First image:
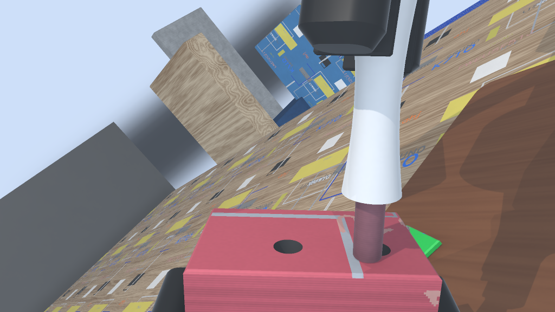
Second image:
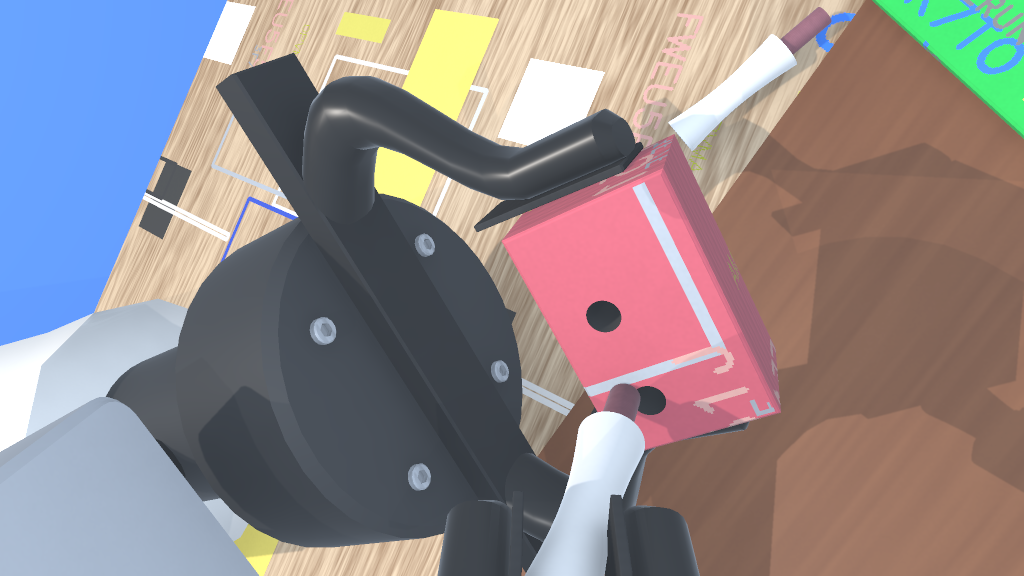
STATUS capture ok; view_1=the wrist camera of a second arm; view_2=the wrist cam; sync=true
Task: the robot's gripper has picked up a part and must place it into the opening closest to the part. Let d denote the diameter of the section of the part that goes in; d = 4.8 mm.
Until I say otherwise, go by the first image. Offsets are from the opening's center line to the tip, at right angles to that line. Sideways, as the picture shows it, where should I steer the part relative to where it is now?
Further right
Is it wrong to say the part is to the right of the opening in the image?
Yes
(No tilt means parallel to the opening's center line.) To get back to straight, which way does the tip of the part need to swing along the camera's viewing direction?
Toward the camera
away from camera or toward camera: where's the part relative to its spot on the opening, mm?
toward camera, 3.4 mm
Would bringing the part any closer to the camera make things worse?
Yes
